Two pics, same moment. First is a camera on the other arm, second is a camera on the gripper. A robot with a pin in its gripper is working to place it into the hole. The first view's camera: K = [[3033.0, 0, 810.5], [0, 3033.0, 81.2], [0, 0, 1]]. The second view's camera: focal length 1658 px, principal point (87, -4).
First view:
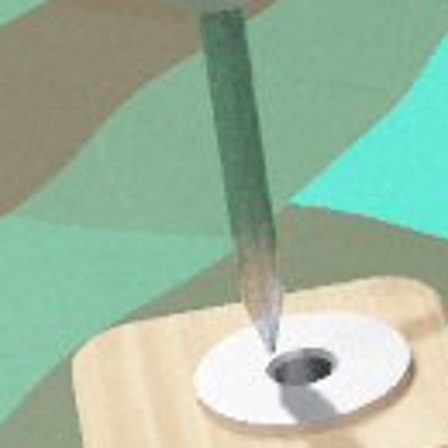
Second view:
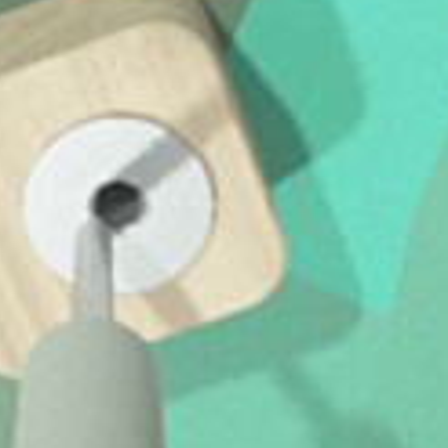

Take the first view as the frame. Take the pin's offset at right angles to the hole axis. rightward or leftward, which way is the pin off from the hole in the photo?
leftward
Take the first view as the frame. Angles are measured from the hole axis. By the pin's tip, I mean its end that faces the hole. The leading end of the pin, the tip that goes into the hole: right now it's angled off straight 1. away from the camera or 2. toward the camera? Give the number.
2
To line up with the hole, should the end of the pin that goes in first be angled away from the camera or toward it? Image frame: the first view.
away
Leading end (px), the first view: (271, 353)
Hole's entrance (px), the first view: (302, 366)
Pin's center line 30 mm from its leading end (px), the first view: (228, 61)
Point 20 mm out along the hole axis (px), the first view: (275, 178)
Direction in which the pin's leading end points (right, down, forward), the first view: [0.06, 0.91, 0.41]
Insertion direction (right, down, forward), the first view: [0.05, 0.90, 0.44]
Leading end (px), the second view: (93, 218)
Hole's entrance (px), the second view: (118, 207)
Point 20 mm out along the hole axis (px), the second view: (122, 285)
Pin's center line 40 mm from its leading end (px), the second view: (91, 389)
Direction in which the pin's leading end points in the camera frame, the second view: [0.01, -0.22, 0.97]
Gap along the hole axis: 2 mm
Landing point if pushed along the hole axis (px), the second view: (93, 212)
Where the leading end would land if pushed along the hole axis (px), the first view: (273, 369)
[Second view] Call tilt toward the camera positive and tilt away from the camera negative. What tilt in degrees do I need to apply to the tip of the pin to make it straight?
+2°
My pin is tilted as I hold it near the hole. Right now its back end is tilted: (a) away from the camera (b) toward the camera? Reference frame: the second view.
b
